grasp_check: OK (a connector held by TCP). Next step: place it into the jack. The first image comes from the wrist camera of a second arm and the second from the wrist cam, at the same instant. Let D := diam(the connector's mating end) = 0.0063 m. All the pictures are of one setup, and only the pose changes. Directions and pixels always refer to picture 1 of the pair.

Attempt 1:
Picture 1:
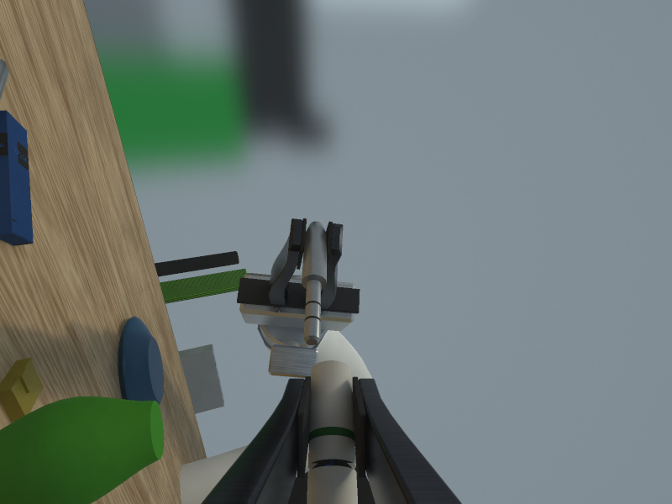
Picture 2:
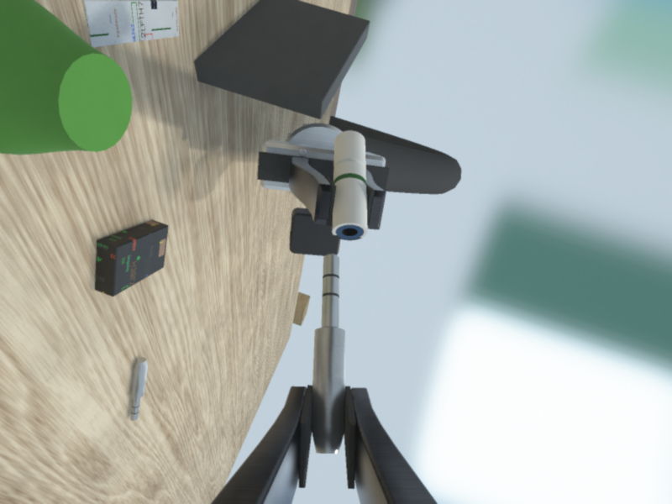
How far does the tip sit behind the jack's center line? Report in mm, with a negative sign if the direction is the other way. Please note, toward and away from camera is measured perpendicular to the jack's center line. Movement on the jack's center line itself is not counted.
-0.6
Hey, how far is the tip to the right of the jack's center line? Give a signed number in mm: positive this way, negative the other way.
-7.3
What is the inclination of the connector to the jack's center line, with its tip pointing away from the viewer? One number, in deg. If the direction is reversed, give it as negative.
0
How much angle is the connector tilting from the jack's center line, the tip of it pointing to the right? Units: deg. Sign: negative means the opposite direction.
0
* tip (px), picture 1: (311, 342)
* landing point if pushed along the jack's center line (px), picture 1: (310, 369)
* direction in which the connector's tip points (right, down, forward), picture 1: [0.01, 0.70, -0.71]

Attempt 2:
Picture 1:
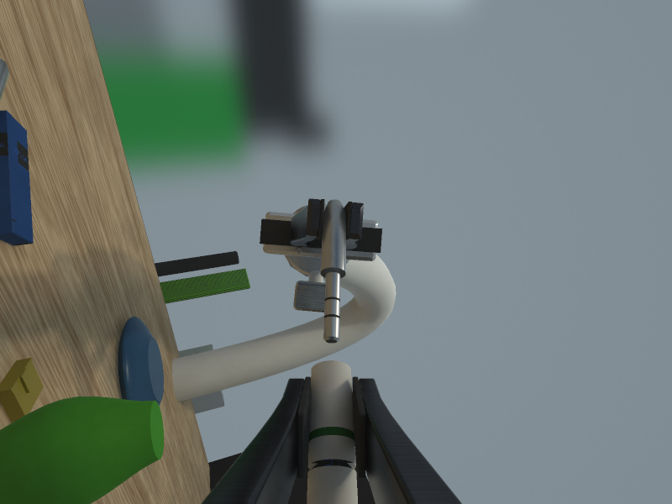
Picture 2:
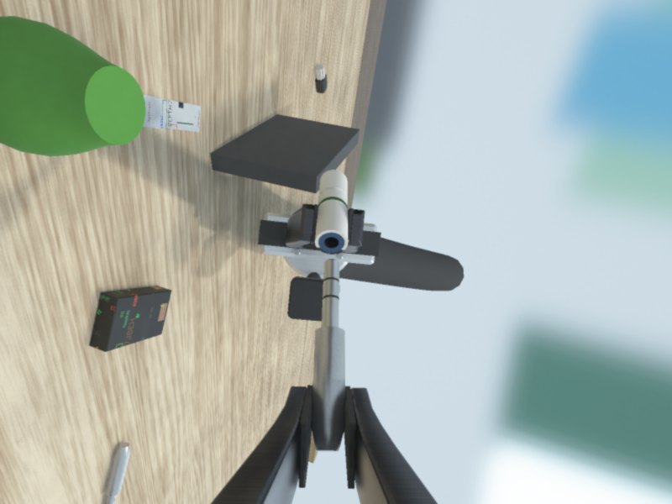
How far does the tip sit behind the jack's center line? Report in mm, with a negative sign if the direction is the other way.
+1.4
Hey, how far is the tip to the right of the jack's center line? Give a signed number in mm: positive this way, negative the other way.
+0.2
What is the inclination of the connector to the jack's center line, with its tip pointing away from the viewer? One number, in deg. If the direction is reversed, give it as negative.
+14
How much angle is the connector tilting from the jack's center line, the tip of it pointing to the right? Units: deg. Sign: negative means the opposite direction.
-2
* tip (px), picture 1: (331, 341)
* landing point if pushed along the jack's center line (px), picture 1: (331, 372)
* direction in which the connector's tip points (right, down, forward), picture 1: [-0.02, 0.85, -0.52]

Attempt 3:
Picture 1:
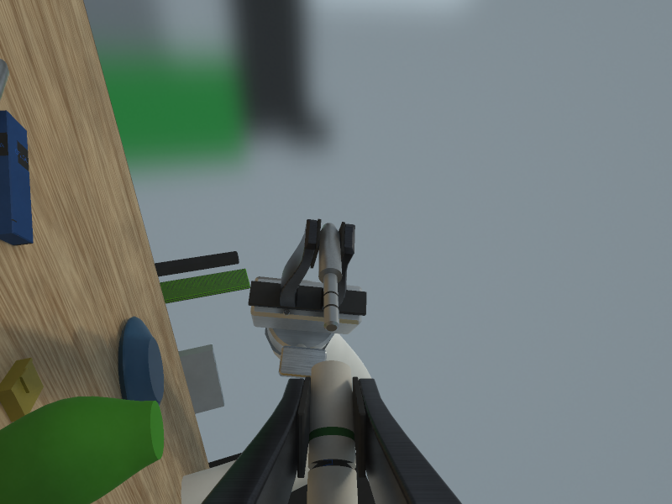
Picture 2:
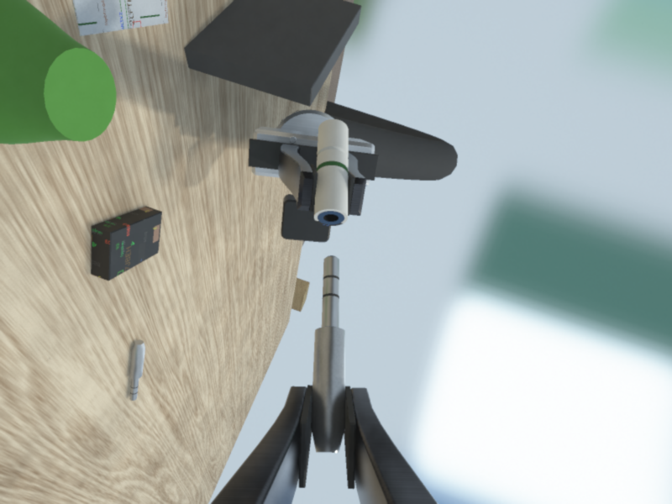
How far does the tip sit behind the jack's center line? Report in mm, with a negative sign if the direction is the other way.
+1.9
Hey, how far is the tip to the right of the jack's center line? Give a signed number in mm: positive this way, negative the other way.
+0.4
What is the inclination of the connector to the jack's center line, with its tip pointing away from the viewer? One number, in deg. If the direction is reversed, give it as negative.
-4
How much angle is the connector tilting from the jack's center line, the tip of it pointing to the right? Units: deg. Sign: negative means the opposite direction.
+1
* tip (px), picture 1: (331, 327)
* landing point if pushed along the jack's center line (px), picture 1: (332, 373)
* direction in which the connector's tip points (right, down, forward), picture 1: [0.02, 0.65, -0.76]

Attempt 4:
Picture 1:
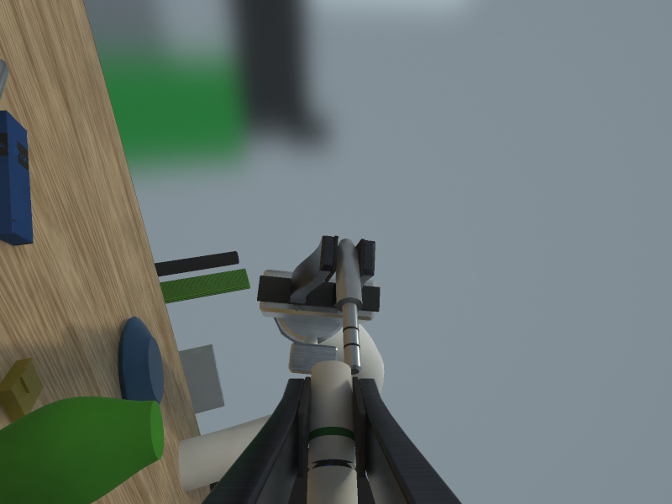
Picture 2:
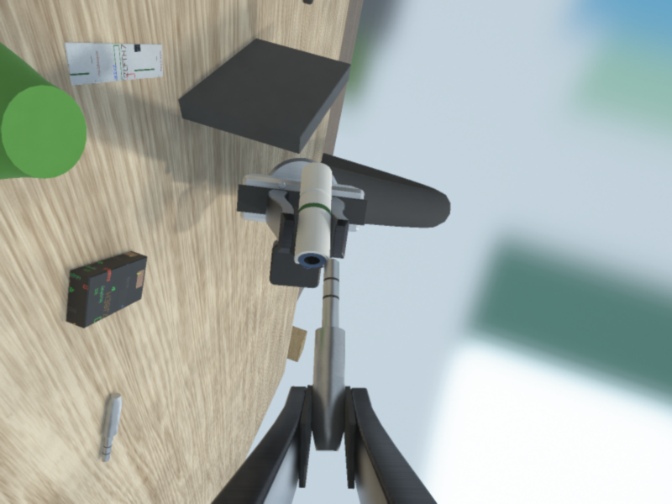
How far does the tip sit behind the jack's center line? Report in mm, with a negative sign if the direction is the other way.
+1.5
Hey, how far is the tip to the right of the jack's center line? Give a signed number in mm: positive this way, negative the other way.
+8.0
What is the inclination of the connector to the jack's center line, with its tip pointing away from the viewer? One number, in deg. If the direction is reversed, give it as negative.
0
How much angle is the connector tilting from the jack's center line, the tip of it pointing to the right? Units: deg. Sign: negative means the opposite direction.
0
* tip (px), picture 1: (353, 371)
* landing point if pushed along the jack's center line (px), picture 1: (353, 372)
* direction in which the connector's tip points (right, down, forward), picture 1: [0.01, 0.70, -0.71]

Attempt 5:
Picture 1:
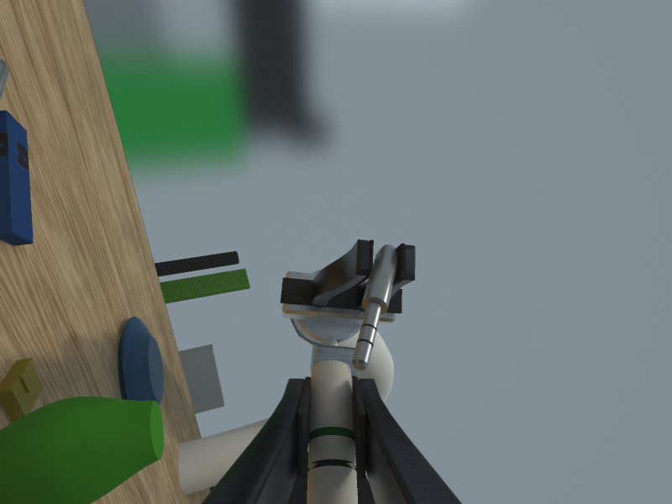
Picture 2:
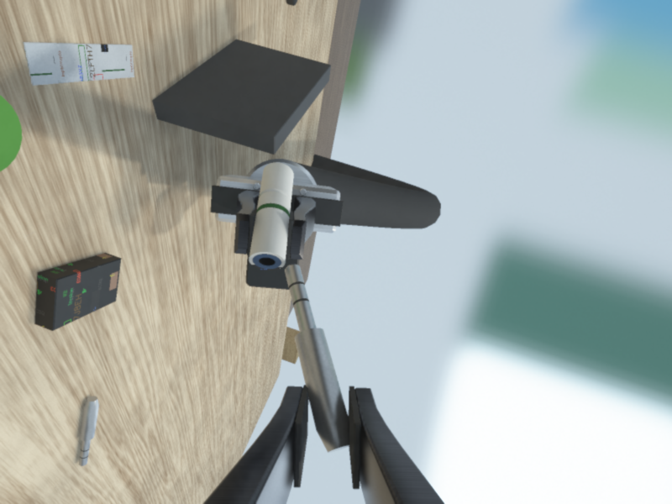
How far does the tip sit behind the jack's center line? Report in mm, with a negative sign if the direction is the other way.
-0.7
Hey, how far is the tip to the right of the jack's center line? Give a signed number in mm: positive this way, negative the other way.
+10.2
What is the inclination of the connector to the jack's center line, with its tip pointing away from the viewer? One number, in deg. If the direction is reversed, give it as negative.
-5
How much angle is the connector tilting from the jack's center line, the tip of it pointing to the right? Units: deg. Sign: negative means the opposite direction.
-16
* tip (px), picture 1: (359, 366)
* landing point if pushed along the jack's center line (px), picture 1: (359, 368)
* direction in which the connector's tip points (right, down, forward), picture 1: [-0.27, 0.63, -0.73]
